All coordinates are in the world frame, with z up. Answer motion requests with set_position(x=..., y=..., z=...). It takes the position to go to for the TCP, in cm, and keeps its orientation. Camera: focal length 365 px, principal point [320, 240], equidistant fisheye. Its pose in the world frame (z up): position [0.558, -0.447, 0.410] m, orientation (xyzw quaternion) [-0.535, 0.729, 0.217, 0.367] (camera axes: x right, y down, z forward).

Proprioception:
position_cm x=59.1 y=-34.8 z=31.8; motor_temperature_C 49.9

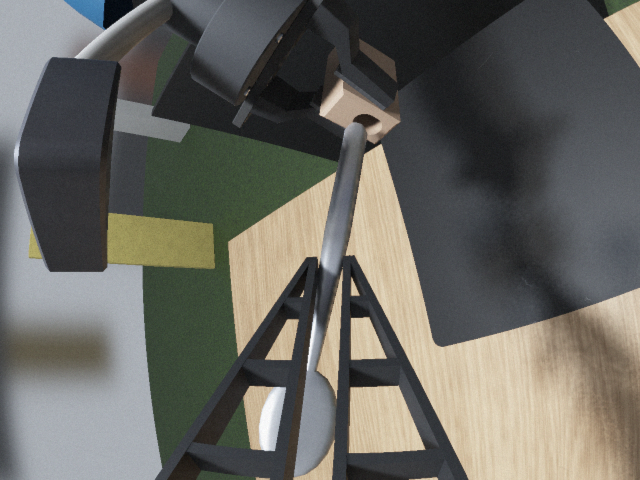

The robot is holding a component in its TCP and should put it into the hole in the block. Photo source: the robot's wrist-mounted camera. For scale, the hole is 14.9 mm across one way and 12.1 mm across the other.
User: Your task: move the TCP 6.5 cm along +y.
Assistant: set_position(x=59.1, y=-28.3, z=31.8)
